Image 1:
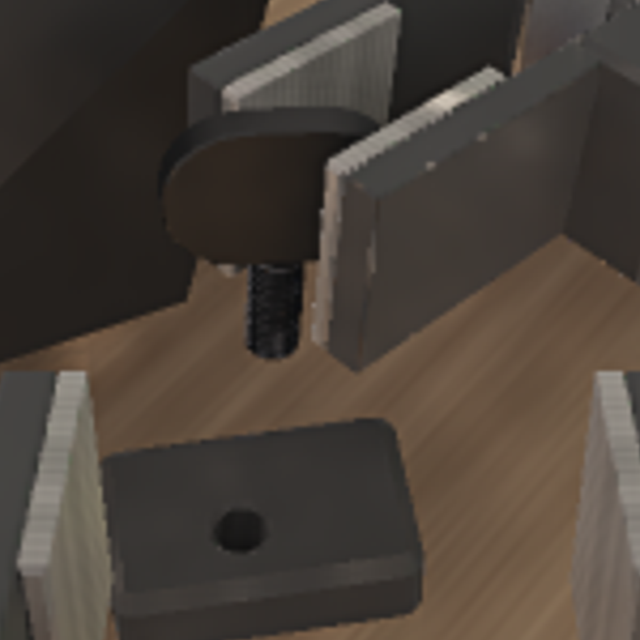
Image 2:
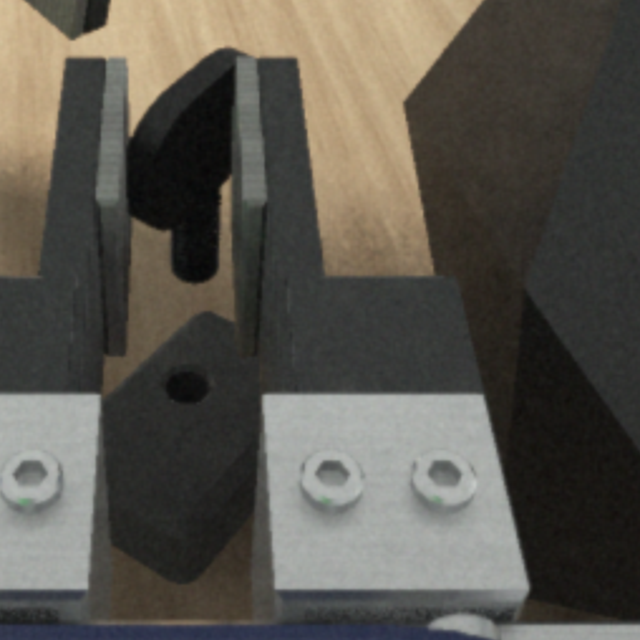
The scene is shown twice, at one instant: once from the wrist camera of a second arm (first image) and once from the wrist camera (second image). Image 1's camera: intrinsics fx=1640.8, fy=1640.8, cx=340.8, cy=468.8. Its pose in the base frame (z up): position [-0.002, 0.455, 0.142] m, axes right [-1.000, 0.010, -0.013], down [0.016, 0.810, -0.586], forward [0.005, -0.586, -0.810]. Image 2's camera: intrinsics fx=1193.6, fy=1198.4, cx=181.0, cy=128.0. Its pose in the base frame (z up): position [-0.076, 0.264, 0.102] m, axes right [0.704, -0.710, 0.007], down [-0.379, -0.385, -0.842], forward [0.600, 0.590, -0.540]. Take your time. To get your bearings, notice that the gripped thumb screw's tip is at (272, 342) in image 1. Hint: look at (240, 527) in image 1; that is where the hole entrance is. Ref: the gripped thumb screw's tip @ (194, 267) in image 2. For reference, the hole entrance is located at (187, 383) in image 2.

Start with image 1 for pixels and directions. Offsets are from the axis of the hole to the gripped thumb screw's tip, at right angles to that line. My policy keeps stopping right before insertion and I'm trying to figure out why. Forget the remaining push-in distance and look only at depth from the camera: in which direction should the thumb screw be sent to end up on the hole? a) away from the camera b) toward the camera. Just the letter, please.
b
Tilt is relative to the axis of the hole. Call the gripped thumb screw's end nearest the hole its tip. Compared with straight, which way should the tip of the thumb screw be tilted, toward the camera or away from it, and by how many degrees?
Away from the camera, 4°
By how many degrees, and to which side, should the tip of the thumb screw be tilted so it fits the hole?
6° to the right
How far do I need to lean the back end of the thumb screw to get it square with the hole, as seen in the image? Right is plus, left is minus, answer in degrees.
-6°
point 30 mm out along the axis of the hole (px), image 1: (222, 363)
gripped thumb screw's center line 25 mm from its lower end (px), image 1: (283, 153)
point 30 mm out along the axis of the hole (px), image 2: (189, 209)
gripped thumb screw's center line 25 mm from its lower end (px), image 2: (197, 106)
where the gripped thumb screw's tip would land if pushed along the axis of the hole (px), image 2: (191, 423)
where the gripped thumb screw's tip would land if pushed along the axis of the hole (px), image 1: (282, 487)
